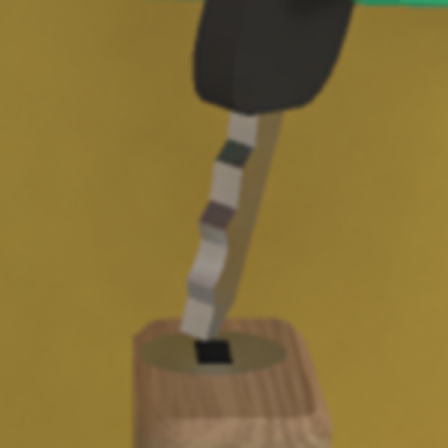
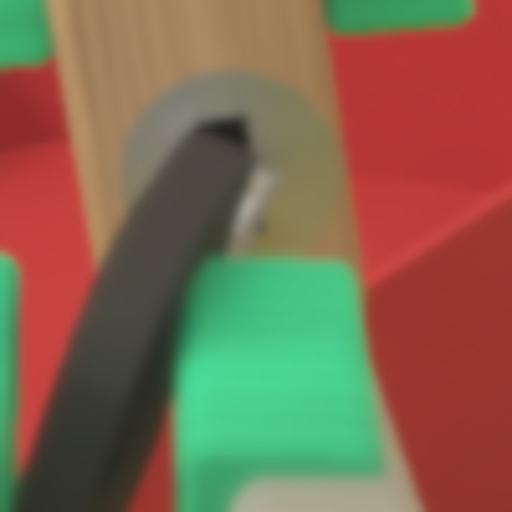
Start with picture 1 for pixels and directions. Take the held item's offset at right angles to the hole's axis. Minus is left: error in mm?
-1 mm
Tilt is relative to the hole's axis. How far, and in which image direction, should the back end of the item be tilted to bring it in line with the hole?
14° to the left
